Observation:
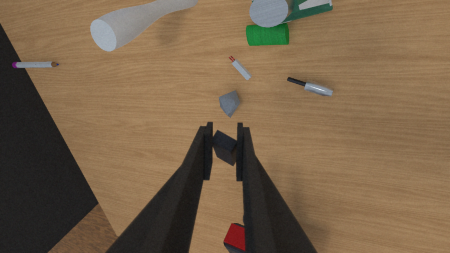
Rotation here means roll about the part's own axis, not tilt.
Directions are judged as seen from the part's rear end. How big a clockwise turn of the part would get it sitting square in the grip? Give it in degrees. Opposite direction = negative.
-28.9
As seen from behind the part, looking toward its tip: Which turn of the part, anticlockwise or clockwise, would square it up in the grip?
anticlockwise
